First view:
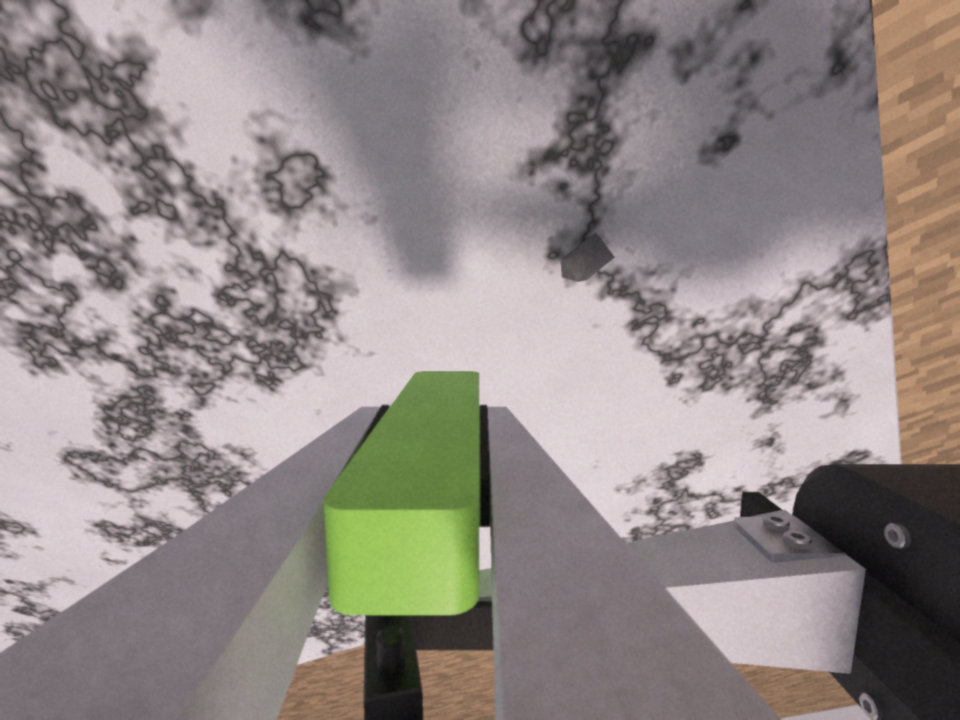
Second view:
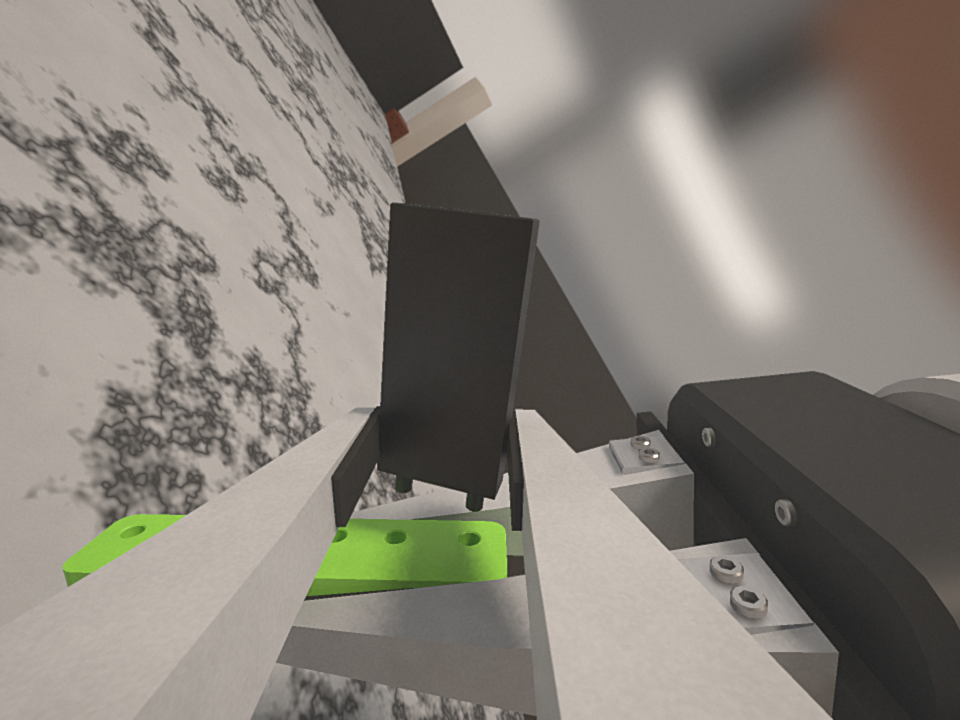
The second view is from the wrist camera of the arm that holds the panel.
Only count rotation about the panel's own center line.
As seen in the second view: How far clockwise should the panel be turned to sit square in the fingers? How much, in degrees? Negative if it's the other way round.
-13
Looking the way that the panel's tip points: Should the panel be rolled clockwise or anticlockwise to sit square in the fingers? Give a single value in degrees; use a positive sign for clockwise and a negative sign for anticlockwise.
-13
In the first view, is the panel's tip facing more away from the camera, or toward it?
toward
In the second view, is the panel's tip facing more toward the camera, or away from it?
away
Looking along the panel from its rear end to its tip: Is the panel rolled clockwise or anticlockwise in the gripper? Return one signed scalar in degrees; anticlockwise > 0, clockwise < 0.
-13
